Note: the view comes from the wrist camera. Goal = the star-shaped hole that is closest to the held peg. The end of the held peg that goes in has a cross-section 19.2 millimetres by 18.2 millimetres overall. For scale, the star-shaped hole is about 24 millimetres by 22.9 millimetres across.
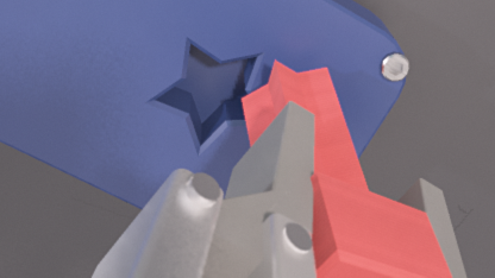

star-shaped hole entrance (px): (213, 95)
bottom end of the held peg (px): (288, 92)
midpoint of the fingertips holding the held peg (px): (338, 180)
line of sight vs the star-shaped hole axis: 22 degrees
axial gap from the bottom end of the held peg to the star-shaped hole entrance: 4.7 mm
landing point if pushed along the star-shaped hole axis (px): (286, 84)
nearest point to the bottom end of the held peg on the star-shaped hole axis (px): (213, 103)
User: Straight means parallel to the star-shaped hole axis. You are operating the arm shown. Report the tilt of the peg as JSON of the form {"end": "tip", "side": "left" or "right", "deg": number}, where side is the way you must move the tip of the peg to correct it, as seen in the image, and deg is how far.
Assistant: {"end": "tip", "side": "right", "deg": 4}
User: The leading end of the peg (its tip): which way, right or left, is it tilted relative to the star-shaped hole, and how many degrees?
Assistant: Left, 4°
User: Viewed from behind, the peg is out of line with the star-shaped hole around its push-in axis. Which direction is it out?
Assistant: Clockwise
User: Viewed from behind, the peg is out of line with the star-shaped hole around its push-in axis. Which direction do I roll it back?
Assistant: Counterclockwise
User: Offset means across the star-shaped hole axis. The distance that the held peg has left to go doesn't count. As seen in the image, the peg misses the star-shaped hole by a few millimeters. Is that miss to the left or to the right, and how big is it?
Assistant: To the right, 16.1 mm
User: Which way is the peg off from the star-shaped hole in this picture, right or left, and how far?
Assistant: Right, 16.1 mm
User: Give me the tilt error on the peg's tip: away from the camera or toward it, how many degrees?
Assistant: Toward the camera, 21°
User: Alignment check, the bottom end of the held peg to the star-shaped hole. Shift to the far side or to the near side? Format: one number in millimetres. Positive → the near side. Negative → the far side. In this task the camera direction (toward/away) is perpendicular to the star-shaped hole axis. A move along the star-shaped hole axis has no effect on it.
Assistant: -0.3
